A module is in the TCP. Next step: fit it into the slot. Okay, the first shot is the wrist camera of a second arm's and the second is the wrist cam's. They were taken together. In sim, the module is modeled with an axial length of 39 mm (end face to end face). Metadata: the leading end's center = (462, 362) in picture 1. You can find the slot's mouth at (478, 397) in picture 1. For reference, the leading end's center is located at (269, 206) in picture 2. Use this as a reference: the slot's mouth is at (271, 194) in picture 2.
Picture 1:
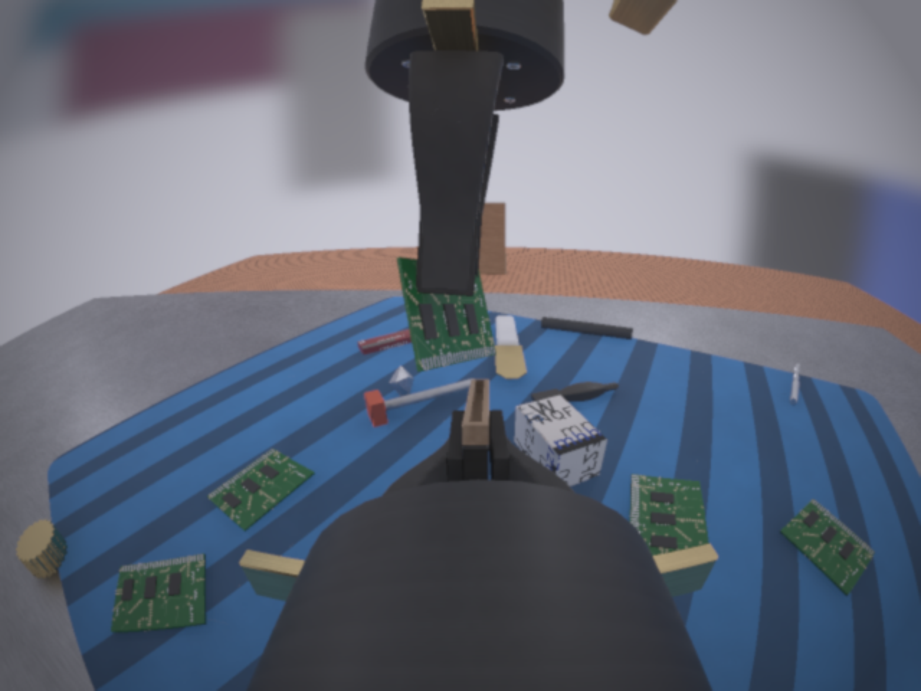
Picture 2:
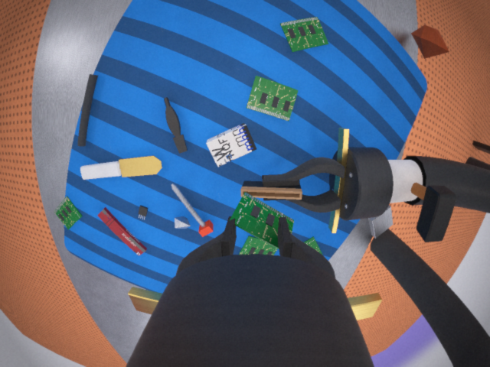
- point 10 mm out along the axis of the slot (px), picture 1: (477, 371)
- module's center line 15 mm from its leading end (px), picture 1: (455, 323)
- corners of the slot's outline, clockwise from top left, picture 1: (475, 380), (484, 380), (481, 421), (469, 421)
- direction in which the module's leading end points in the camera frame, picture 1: [0.19, 0.98, -0.03]
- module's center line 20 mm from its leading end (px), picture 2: (264, 221)
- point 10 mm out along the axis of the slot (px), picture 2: (271, 199)
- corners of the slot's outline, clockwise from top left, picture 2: (242, 191), (300, 193), (299, 197), (242, 195)
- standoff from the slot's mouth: 13.5 mm
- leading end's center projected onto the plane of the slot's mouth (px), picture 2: (270, 200)
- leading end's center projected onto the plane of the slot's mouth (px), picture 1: (463, 396)

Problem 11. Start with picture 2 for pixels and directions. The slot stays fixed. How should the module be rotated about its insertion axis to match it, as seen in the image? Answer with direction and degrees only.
counterclockwise 29 degrees

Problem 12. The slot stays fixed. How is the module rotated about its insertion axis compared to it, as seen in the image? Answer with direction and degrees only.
clockwise 29 degrees

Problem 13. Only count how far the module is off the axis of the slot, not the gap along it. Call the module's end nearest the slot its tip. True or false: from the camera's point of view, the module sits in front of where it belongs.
False

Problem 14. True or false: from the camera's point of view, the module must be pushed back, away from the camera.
False

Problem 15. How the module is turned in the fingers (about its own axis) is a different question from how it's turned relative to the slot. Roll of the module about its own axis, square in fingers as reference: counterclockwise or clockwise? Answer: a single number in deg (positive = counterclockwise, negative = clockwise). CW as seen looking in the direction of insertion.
-27

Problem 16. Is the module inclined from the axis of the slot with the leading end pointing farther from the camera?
no

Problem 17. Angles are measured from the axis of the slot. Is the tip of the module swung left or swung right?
It's swung right.

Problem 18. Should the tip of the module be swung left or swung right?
It should be swung left.
